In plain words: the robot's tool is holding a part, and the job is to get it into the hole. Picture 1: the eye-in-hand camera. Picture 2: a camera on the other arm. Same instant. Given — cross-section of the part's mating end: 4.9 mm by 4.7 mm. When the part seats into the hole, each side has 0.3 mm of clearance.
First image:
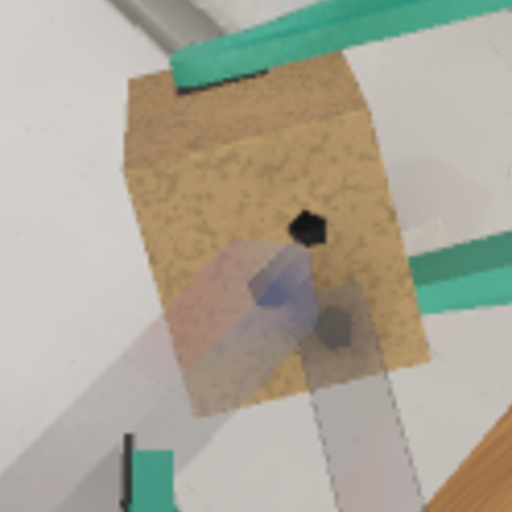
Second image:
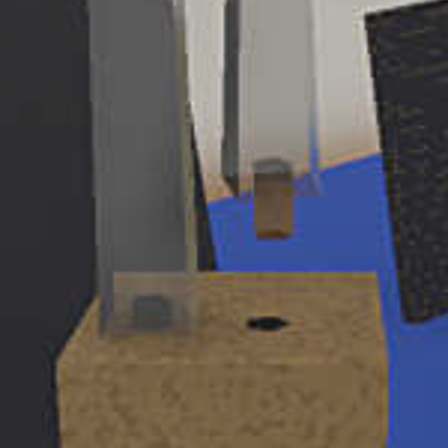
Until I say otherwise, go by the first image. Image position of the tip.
(298, 257)
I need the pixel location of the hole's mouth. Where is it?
(308, 229)
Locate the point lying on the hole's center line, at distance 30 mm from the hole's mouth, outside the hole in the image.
(332, 320)
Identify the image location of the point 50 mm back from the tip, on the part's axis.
(82, 483)
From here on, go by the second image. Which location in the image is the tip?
(273, 235)
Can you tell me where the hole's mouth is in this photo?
(267, 323)
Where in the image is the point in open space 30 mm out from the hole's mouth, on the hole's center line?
(263, 77)
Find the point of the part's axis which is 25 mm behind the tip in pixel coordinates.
(270, 47)
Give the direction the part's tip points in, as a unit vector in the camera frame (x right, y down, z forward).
[0.03, 0.95, -0.31]
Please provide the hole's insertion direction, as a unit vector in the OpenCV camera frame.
[0.00, 0.97, 0.25]
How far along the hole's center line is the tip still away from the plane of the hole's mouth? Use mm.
10.5 mm
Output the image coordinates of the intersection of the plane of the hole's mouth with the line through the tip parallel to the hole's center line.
(274, 318)
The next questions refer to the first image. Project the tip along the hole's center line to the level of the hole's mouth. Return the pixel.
(291, 228)
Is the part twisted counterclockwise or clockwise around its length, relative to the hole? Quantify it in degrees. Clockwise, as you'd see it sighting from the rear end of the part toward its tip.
clockwise, 6.9°
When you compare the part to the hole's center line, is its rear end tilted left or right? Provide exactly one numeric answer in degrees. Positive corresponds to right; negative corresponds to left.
-32.4
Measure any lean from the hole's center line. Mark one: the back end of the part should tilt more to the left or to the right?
right
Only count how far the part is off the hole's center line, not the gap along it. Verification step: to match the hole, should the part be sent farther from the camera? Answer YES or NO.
YES
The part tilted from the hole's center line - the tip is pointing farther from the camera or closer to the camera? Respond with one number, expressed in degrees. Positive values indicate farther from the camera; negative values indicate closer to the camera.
-2.3
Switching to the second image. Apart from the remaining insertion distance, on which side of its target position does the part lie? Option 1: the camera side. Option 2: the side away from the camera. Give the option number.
2
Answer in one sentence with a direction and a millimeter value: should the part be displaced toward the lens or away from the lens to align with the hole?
It should be displaced 2.0 mm toward the lens.
